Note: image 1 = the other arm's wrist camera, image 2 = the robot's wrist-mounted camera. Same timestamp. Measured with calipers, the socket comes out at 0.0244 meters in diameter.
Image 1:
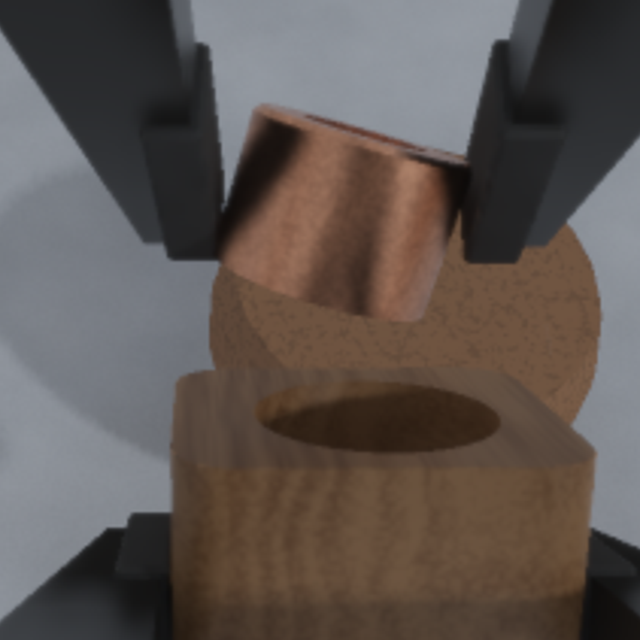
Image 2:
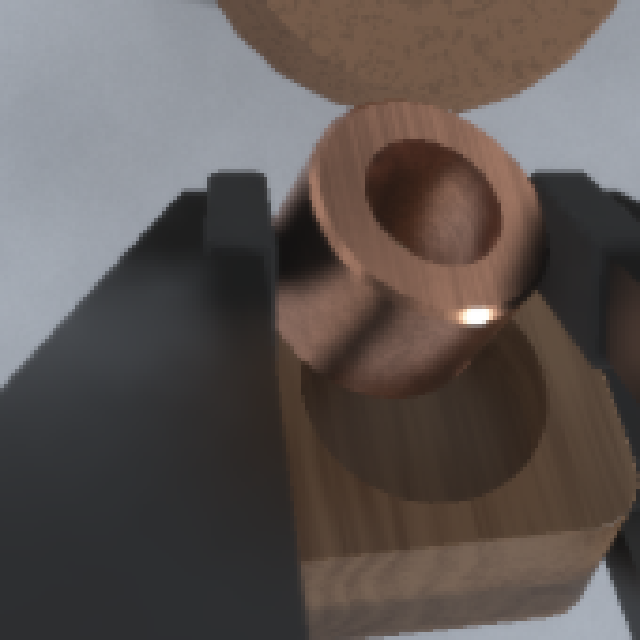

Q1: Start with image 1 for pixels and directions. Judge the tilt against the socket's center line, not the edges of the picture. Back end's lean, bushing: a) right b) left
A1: a
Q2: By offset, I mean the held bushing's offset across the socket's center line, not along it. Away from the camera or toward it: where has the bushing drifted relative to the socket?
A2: Away from it
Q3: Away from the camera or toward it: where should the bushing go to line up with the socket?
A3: Toward it
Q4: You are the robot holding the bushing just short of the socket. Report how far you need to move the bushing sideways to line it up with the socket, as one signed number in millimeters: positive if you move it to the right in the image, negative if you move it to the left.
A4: +6.1 mm
